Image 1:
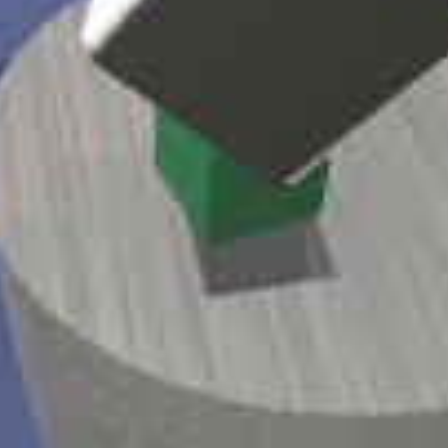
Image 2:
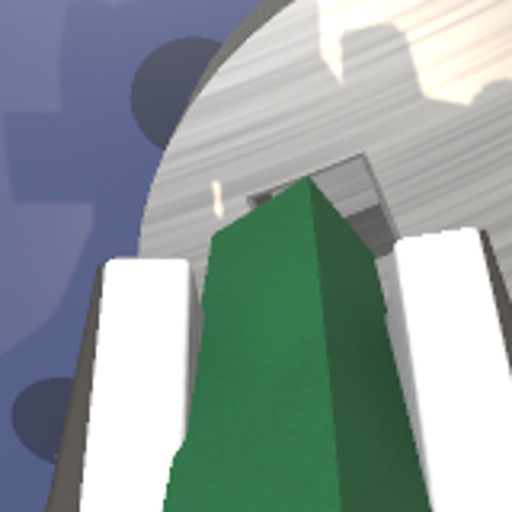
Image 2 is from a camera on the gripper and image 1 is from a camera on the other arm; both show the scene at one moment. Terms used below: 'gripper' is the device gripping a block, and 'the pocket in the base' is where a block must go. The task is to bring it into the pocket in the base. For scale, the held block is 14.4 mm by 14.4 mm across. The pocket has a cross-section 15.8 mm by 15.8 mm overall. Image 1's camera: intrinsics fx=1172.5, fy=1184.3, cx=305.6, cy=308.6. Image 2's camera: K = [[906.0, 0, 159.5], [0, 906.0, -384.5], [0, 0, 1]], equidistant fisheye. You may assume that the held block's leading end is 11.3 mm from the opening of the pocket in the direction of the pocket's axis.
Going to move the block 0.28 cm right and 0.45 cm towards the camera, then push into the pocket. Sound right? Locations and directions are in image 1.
Not yet. That move goes the wrong way. Swing the block's back end 5 degrees left, pivoting on its leading end. Twist it 14 degrees clockwise, as seen from its back end. Shift the block 0.28 cm right and 0.45 cm away from the camera. Then guide it straight in.
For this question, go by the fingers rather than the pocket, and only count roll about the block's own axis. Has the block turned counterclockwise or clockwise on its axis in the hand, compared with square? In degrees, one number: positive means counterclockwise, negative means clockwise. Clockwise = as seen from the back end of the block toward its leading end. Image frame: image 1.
31
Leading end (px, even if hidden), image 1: (236, 193)
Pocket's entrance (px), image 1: (260, 236)
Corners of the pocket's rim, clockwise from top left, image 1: (187, 203), (307, 185), (337, 271), (209, 292)
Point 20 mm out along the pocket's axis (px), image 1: (259, 108)
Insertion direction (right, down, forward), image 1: [-0.02, 0.67, 0.74]
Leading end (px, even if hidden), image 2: (293, 243)
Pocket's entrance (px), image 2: (327, 227)
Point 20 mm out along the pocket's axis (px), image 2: (337, 279)
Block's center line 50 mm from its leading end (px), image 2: (302, 488)
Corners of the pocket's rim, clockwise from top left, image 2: (253, 200), (361, 158), (400, 251), (293, 292)
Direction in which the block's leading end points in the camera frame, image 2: [0.12, 0.25, 0.96]
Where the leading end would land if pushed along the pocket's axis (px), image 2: (291, 216)
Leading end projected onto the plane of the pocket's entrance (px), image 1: (238, 263)
